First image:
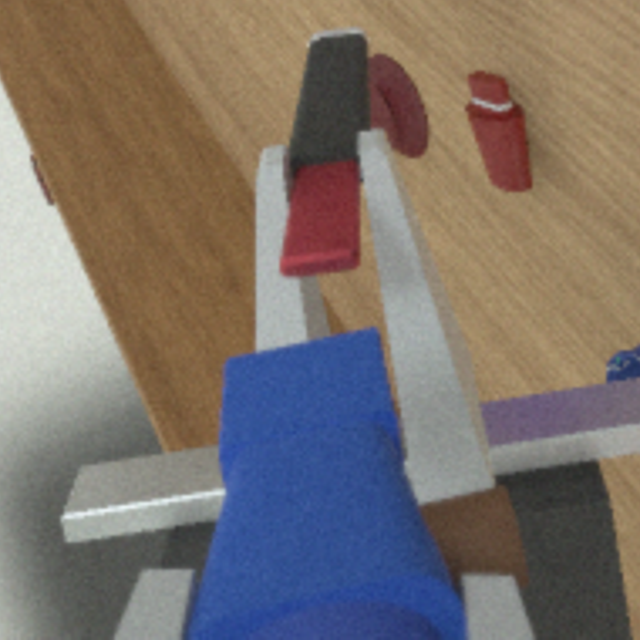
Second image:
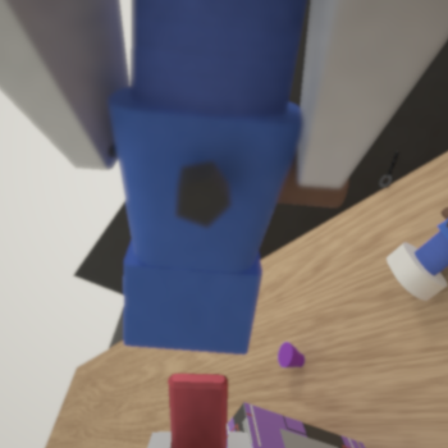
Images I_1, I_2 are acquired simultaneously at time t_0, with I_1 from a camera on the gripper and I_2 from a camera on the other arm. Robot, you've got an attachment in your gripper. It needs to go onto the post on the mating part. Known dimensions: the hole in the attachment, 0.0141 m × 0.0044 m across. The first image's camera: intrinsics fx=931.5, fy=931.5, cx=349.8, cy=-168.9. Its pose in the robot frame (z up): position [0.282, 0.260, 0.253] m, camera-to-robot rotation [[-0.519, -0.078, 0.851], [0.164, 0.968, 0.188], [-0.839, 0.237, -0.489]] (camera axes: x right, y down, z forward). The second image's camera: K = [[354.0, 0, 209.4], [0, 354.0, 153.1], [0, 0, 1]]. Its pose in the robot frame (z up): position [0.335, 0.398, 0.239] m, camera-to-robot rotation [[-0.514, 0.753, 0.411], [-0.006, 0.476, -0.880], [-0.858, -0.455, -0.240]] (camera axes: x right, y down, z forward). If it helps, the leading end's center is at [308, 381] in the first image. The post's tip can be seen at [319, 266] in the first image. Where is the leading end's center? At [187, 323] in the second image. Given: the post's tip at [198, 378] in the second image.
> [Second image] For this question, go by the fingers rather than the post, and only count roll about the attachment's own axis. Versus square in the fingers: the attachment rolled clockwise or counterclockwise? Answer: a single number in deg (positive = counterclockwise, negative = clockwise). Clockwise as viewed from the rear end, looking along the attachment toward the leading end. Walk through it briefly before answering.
Across its leading end, its midline runs from [129, 319] to [245, 328]
Square in the fingers, that would run from [132, 311] to [245, 336]
So it's rolled about 10° counterclockwise
=> 10
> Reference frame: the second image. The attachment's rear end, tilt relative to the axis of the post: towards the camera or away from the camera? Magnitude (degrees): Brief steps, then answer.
If it were straight, the attachment would be seen about 45° from end-on
It's seen about 42° from end-on
Its rear end leans 45 - 42 = 3° towards the camera, so its leading end points away from the camera
=> towards, 3°
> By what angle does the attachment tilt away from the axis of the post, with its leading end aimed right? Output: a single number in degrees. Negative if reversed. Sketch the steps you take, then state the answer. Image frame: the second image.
Leading end at [187, 323]
50 mm back along its center line: [215, 40]
If it were straight, that would be at [180, 37]
The difference has a component of 34.1 px right
At about 7.48 px/mm, that's 34.1 / 7.48 = 4.6 mm
Its rear end leans asin(4.6 / 50) = 5° that way, so its leading end points left
=> -5
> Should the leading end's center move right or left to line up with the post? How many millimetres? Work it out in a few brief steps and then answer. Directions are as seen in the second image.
Leading end at [187, 323], post at [198, 378]
Gap along the axis ≈ 20.4 mm
Pushed straight on, it lands at [189, 401]
Its miss has a component of 8.8 px left
Scale that way ≈ 4.77 px/mm
Offset = 8.8 / 4.77 = 1.8 mm
=> right, 1.8 mm
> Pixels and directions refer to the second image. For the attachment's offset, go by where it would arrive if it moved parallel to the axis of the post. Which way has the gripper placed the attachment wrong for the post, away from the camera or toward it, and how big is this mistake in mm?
Toward the camera, 5.1 mm.
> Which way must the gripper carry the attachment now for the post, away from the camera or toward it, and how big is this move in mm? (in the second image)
Away from the camera, 5.1 mm.
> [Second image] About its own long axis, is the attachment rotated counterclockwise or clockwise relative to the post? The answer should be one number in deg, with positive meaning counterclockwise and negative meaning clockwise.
1
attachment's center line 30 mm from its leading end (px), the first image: [320, 566]
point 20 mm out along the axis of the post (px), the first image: [313, 340]
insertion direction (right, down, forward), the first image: [0.01, -0.04, 1.00]
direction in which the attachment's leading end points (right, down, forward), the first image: [-0.09, -0.06, 0.99]
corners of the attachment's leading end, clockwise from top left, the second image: [136, 295], [242, 304], [248, 356], [122, 347]
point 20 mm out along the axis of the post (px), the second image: [197, 304]
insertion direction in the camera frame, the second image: [0.00, 0.94, 0.34]
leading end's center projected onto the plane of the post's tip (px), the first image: [315, 299]
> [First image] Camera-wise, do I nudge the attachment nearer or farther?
nearer
